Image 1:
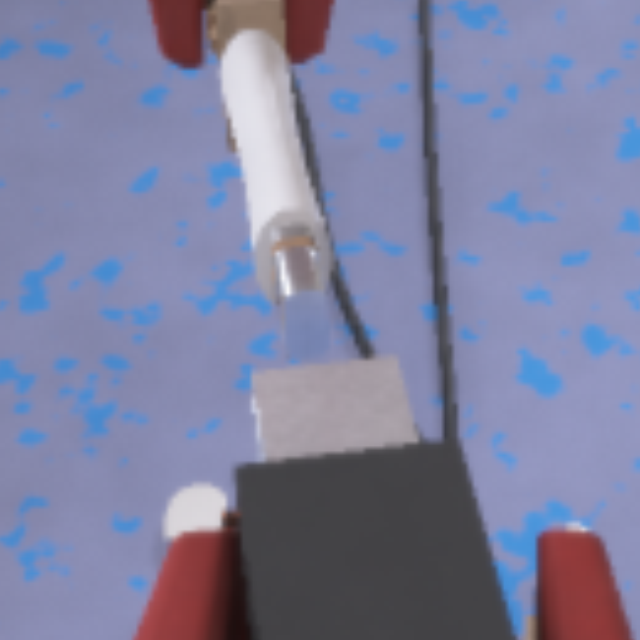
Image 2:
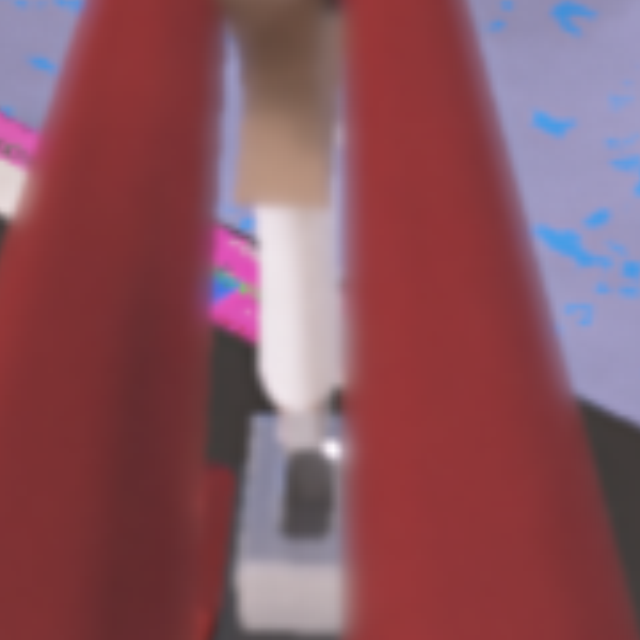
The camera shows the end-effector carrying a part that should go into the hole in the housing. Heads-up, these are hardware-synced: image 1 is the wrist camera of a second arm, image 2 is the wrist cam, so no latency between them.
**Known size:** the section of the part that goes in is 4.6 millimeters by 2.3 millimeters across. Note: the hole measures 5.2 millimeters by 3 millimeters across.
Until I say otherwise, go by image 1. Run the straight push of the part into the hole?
Yes. It's lined up and straight, so slide it straight in.
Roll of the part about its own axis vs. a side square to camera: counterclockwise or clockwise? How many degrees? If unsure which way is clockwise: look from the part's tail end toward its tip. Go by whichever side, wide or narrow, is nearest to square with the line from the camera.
Counterclockwise, 6°
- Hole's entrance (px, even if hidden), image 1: (327, 431)
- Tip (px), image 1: (306, 324)
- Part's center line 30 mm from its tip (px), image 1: (246, 35)
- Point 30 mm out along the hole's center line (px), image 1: (259, 106)
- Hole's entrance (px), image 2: (308, 490)
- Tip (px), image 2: (306, 409)
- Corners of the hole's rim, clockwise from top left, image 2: (285, 444), (339, 447), (332, 538), (276, 535)
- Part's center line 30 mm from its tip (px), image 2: (288, 32)
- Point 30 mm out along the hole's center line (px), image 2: (292, 153)
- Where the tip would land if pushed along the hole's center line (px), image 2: (309, 491)
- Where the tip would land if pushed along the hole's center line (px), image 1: (328, 430)
